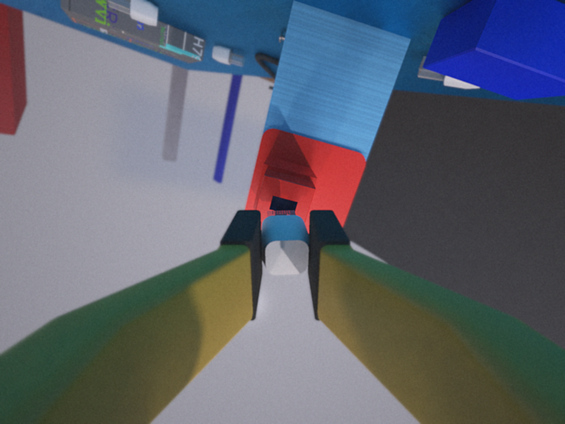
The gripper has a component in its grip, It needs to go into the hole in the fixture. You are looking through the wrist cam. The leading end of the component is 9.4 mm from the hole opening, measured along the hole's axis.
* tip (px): x=280, y=217
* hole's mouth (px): x=283, y=205
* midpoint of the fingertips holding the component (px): x=285, y=243
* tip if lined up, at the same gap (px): x=283, y=212
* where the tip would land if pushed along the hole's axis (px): x=281, y=210
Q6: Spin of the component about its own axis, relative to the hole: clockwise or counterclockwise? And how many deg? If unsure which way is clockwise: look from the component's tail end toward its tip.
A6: counterclockwise, 15°
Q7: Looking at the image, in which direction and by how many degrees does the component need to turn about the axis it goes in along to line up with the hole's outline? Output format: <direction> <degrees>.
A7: clockwise 15
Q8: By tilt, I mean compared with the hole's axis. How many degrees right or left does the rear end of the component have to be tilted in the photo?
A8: 4° left.
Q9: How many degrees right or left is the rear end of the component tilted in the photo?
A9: 4° right.
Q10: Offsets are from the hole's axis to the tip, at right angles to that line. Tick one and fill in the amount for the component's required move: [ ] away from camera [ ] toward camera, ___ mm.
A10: Toward camera, 2.5 mm
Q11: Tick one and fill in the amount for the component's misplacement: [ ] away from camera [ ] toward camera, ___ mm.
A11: Away from camera, 2.5 mm
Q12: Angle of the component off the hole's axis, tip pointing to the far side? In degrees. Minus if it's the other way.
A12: -2
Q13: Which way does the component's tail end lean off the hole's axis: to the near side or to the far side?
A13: far side
